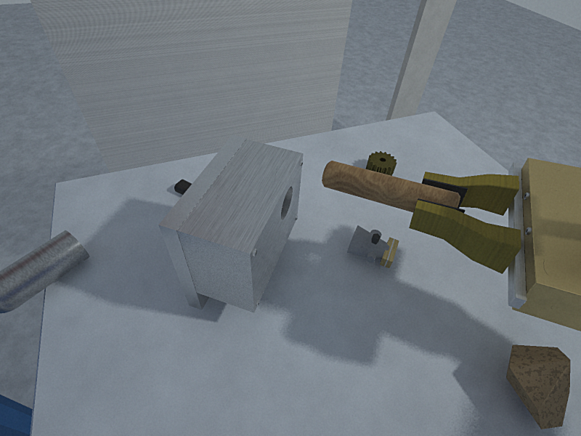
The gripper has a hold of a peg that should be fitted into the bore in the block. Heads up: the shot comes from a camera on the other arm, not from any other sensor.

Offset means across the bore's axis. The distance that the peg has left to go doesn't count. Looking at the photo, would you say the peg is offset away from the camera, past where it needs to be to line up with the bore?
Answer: Yes
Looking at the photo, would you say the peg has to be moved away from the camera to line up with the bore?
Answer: No
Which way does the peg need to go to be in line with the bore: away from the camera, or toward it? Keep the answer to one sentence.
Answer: It needs to go toward the camera.
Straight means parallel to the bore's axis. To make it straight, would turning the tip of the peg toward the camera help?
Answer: Yes
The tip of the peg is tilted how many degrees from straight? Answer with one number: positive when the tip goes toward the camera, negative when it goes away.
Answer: -9°
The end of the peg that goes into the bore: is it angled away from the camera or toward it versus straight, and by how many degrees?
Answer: Away from the camera, 9°
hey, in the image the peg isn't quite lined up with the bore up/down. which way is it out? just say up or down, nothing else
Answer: up
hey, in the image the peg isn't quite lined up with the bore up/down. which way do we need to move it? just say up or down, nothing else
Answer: down
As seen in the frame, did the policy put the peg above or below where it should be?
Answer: Above
